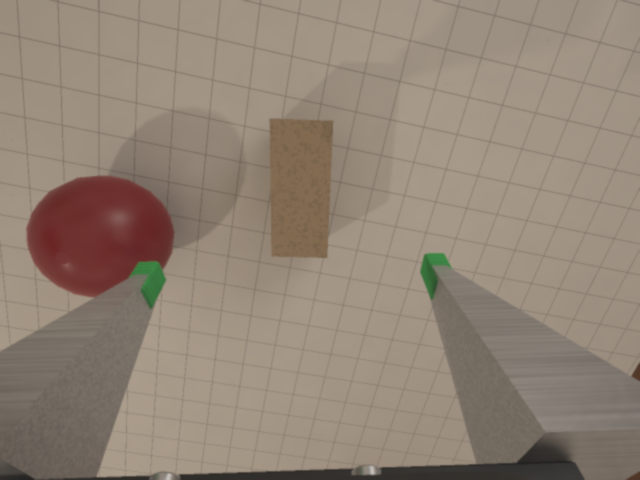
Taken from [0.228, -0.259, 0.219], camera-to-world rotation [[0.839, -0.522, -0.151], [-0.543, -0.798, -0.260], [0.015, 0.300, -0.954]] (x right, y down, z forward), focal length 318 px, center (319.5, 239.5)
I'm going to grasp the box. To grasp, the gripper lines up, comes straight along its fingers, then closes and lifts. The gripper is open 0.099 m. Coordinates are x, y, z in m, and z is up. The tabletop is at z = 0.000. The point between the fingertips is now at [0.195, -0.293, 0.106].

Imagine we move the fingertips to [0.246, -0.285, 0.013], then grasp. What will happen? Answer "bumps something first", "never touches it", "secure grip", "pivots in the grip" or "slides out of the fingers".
bumps something first

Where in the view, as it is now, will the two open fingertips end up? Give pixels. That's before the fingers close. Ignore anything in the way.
[282, 162] and [439, 158]

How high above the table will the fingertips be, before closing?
0.013 m
